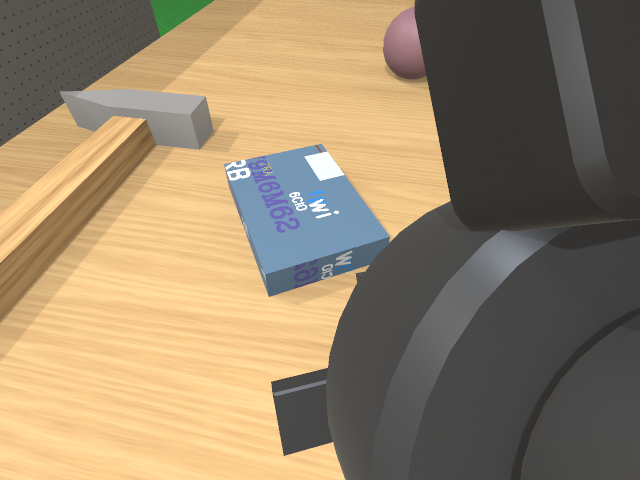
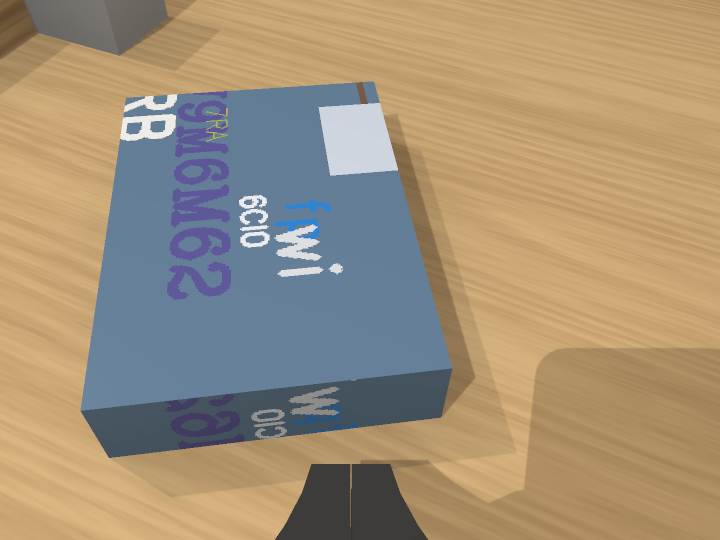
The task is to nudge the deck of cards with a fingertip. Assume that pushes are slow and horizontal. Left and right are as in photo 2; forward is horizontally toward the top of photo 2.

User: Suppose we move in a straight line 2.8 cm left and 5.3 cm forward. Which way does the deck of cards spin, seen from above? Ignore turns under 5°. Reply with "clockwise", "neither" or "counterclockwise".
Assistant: clockwise

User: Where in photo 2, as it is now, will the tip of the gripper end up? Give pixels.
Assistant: [222, 269]

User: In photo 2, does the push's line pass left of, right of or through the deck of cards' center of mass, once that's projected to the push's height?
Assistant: Left of it
